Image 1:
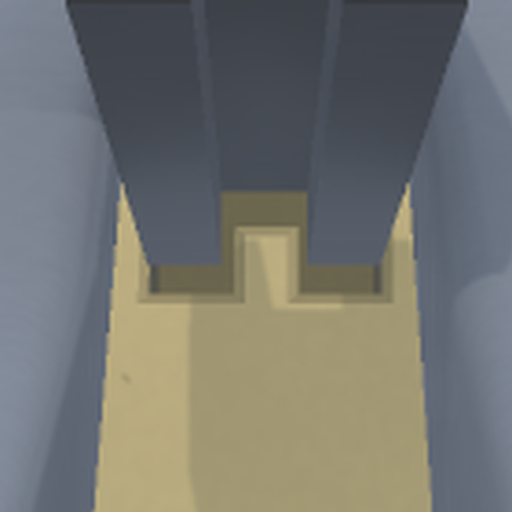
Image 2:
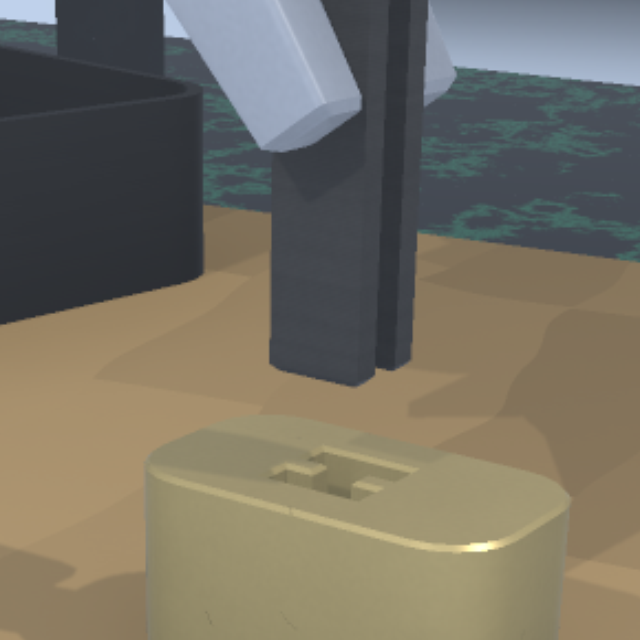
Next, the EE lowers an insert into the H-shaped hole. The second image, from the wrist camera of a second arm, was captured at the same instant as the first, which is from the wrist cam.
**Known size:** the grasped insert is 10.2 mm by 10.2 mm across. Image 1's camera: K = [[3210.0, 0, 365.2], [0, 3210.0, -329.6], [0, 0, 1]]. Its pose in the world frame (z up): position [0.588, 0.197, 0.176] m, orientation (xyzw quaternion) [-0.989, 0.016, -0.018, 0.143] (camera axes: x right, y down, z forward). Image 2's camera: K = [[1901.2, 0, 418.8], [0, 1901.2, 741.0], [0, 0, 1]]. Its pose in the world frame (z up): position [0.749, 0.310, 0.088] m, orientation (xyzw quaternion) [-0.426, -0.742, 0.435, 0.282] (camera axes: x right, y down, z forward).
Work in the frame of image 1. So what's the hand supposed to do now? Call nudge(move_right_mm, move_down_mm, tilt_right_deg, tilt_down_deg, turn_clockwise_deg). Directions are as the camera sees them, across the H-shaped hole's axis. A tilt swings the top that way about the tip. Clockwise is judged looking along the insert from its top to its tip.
nudge(0.1, -0.3, 0, 0, 0)

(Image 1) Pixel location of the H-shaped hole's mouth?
(266, 175)

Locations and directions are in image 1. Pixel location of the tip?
(264, 150)

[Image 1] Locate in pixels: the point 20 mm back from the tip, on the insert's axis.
(265, 76)

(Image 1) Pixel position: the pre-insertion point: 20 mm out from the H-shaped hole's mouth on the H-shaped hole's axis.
(267, 112)

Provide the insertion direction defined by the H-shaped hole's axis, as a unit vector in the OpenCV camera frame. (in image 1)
[-0.03, 0.28, 0.96]

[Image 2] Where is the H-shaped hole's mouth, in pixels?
(339, 472)

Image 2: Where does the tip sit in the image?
(340, 369)

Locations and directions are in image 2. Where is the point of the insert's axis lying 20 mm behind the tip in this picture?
(347, 163)

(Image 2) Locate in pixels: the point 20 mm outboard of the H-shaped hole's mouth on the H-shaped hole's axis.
(345, 277)

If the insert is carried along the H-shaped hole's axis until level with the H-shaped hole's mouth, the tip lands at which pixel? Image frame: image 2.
(337, 471)

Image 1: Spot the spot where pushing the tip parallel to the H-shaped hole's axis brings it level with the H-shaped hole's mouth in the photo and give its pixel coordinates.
(264, 181)
